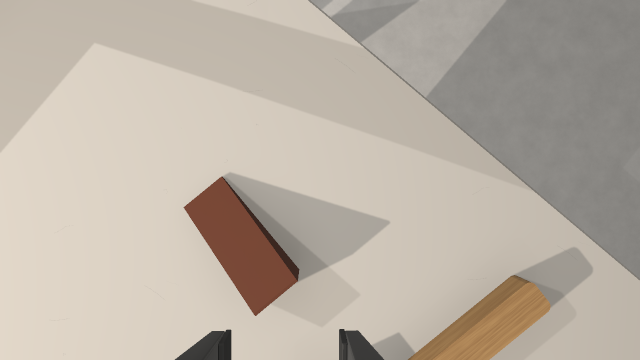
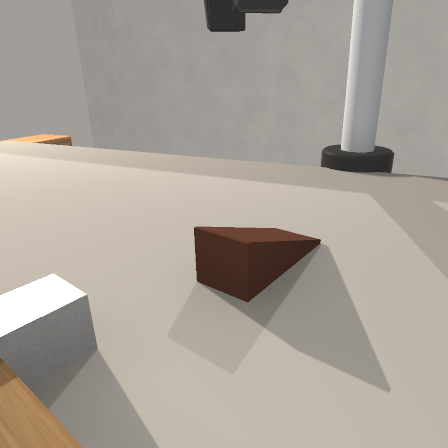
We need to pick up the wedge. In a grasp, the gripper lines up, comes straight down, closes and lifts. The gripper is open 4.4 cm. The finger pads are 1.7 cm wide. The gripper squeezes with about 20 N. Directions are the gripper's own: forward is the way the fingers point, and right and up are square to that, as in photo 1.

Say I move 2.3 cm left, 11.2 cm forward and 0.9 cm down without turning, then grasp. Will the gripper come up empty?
Yes.

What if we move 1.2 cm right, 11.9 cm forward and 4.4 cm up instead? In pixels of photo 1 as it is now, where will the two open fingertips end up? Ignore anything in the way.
(282, 216) and (343, 216)

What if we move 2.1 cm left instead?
(180, 349) and (288, 349)

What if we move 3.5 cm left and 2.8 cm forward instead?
(169, 324) and (261, 323)

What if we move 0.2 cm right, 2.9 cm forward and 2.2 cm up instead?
(249, 276) and (339, 276)

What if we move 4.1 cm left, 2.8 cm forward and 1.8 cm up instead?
(157, 286) and (249, 285)

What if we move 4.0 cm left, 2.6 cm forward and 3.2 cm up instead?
(158, 257) and (251, 257)
